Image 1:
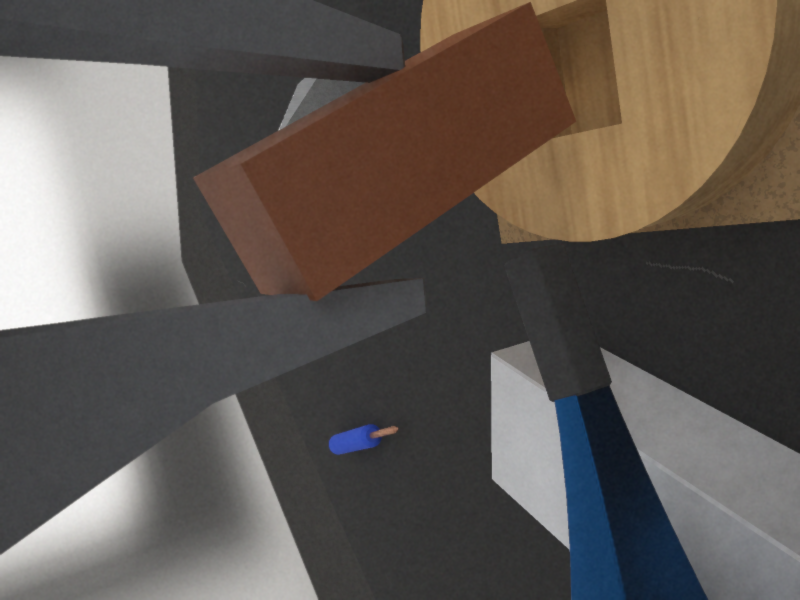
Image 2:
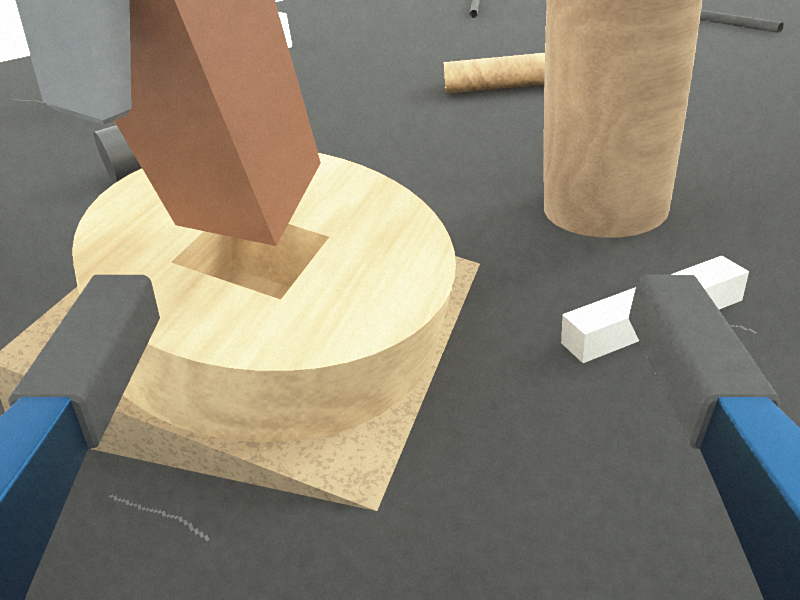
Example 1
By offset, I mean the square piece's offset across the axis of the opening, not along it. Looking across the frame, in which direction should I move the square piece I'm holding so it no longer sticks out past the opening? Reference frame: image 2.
To the right.
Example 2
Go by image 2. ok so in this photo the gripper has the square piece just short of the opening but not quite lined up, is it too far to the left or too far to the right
too far to the left
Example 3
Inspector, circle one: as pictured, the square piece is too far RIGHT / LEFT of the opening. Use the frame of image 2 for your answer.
Left
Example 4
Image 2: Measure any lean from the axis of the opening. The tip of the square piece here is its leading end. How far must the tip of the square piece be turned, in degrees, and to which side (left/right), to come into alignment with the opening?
17 degrees, left
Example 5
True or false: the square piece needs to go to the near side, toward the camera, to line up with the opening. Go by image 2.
True
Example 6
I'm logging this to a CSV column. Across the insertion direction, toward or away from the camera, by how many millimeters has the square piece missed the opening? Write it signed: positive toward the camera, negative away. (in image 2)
-0.7
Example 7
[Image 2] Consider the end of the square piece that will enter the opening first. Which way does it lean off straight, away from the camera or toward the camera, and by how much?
Away from the camera, 14°
